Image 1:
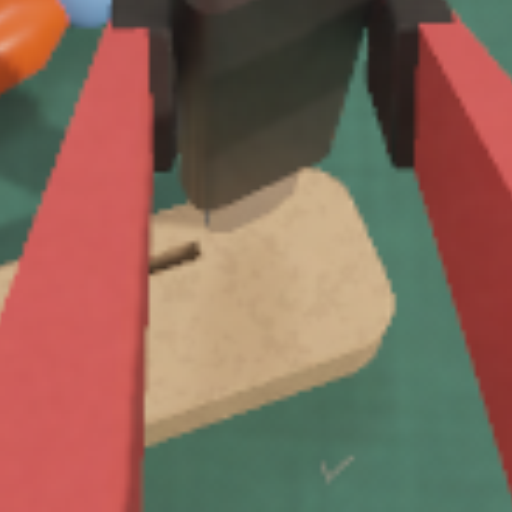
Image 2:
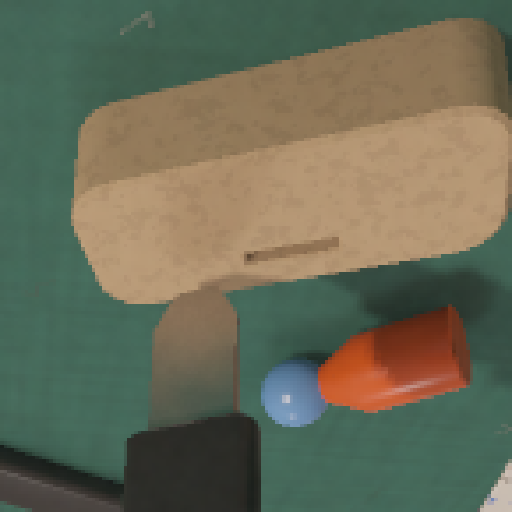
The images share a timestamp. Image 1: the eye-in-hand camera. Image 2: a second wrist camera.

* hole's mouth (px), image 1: (152, 264)
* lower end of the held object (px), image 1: (247, 220)
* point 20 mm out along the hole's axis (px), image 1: (147, 225)
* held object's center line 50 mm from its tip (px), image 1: (261, 117)
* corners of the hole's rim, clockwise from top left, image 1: (103, 271), (195, 240), (201, 256), (109, 288)
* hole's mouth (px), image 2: (291, 252)
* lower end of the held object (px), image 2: (196, 291)
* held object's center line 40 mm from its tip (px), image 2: (191, 478)
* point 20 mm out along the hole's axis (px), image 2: (293, 345)
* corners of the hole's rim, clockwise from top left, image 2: (244, 255), (338, 238), (340, 249), (247, 266)
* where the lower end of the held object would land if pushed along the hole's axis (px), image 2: (197, 270)
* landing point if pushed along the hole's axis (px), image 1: (247, 229)

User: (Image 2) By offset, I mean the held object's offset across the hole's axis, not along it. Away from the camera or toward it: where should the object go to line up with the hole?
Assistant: Toward it

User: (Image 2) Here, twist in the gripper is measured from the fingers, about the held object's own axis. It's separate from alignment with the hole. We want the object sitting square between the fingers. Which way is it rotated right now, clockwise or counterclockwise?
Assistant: Right now it's rotated counterclockwise, by 25°.

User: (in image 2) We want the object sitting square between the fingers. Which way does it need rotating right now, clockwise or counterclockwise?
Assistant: It needs rotating clockwise, by 25°.

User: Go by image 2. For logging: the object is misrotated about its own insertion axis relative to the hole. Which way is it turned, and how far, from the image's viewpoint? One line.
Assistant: counterclockwise 6 degrees

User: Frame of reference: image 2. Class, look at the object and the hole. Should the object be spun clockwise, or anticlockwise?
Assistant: clockwise
